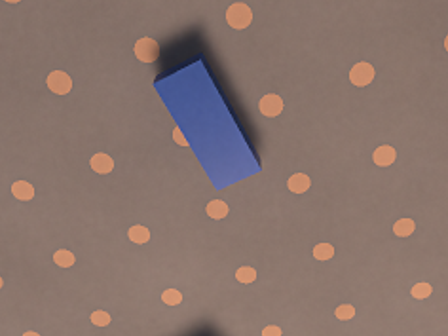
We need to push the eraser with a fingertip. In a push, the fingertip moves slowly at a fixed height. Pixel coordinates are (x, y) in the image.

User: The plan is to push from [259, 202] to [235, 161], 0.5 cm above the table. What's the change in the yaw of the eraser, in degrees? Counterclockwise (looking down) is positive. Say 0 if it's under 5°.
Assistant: 0
